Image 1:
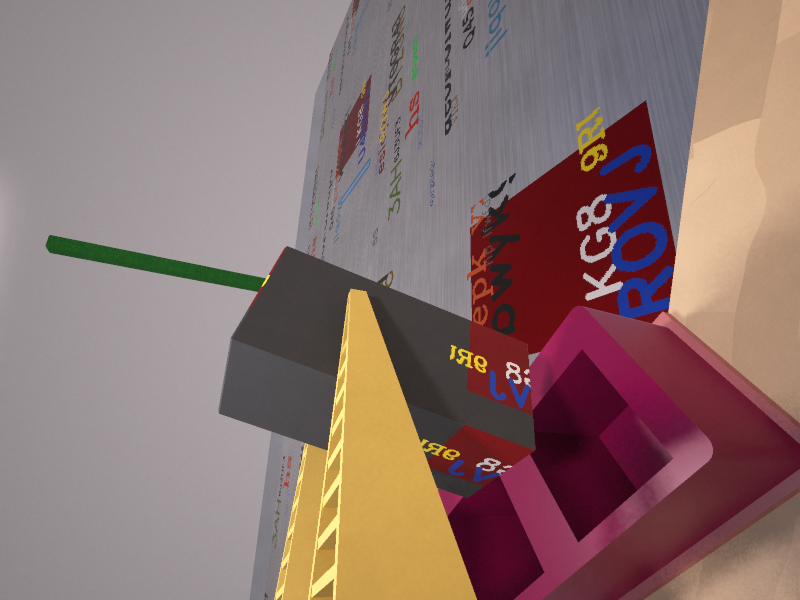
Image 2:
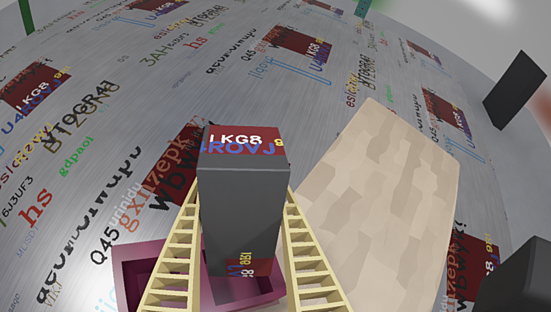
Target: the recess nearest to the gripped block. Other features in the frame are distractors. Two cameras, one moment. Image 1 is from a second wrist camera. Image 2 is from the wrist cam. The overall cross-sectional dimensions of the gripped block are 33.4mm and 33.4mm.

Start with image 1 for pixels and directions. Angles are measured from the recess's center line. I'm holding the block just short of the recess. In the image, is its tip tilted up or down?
Down
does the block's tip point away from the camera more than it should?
no
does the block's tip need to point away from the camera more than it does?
yes
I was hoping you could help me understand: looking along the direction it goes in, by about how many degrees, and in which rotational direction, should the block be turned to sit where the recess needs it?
14.1° counterclockwise
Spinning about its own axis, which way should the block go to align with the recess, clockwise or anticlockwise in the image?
It should go anticlockwise.
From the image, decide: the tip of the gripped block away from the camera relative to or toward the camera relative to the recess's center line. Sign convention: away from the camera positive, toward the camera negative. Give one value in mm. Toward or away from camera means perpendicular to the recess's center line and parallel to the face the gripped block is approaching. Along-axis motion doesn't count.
3.7
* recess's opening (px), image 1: [580, 441]
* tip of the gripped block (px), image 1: [498, 421]
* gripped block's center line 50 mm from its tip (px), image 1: [334, 359]
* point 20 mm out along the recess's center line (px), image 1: [529, 438]
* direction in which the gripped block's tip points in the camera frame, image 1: [0.92, 0.37, 0.14]
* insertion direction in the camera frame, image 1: [0.89, 0.18, 0.41]
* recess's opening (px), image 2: [237, 271]
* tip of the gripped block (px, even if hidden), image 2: [238, 252]
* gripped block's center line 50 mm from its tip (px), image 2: [240, 188]
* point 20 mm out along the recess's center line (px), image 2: [239, 264]
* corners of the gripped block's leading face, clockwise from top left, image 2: [211, 231], [263, 231], [269, 275], [210, 276]
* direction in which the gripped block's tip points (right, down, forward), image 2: [-0.11, 0.83, 0.55]
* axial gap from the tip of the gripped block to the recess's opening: 28.0 mm
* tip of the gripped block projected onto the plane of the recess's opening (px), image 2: [234, 264]
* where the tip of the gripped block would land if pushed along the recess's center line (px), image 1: [570, 427]
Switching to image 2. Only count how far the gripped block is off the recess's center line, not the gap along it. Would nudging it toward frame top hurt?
Yes
